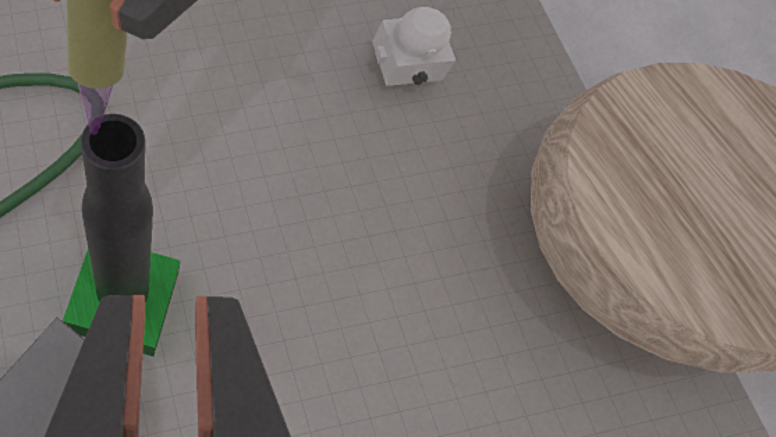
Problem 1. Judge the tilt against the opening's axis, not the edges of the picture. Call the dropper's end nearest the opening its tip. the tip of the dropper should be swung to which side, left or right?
right
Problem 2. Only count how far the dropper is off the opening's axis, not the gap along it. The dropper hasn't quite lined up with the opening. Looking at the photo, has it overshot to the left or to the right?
It has overshot to the left.
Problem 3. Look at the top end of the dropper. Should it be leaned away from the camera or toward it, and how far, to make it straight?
Toward the camera, 7 degrees
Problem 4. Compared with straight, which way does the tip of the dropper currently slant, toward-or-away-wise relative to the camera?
Toward the camera
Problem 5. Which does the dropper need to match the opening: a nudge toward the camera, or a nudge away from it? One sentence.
It needs a nudge toward the camera.
